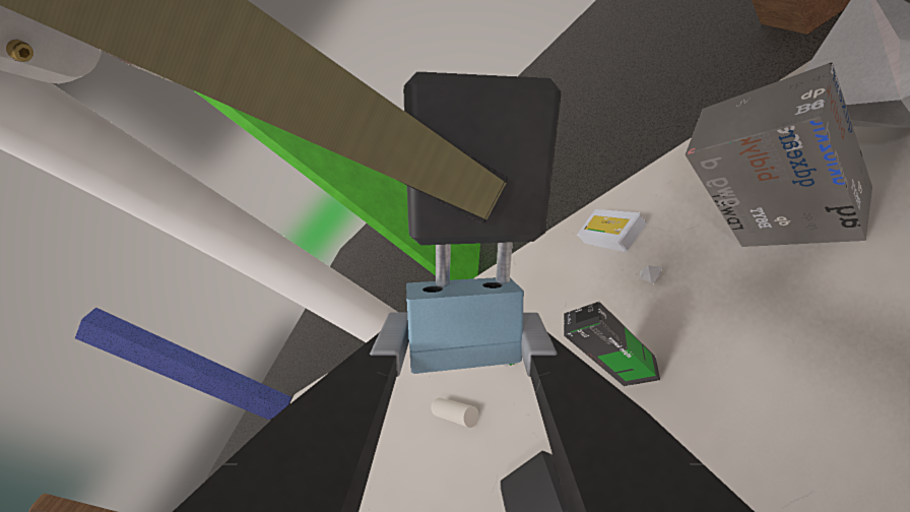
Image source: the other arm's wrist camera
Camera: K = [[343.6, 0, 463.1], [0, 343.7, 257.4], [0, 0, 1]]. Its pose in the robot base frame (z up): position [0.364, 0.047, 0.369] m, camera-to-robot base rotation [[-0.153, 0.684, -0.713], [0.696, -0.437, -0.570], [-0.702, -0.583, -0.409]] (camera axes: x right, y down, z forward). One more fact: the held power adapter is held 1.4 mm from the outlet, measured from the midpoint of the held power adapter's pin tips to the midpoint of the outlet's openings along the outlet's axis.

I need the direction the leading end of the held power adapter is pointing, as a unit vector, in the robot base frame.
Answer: [0.39, -0.63, -0.67]
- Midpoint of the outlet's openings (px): (463, 287)

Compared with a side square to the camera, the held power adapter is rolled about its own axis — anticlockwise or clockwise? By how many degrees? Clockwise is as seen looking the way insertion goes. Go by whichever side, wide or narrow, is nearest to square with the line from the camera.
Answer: 12 degrees anticlockwise
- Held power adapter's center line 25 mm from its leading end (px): (475, 203)

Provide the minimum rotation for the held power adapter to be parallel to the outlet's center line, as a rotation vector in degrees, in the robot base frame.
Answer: [3, -4, 5]

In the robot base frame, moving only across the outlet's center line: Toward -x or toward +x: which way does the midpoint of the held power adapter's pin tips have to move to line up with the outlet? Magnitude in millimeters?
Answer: 0.3 mm +x
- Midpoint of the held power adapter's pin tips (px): (473, 283)

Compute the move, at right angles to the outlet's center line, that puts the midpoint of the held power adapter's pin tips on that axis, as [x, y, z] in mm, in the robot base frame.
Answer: [0.3, -2.4, 2.1]

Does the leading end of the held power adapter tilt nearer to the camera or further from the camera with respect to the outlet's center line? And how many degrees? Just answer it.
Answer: 7 degrees further
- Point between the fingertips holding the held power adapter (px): (481, 197)

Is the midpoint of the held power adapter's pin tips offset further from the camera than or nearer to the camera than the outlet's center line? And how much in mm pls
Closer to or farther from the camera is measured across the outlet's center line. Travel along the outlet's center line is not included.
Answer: 0.2 mm nearer

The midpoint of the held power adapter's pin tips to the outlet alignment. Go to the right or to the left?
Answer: Left

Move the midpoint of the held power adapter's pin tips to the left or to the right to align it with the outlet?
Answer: Left

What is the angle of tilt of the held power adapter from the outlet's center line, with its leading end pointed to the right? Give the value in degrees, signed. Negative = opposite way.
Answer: -2
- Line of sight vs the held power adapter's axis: 65 degrees
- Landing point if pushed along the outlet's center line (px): (473, 287)
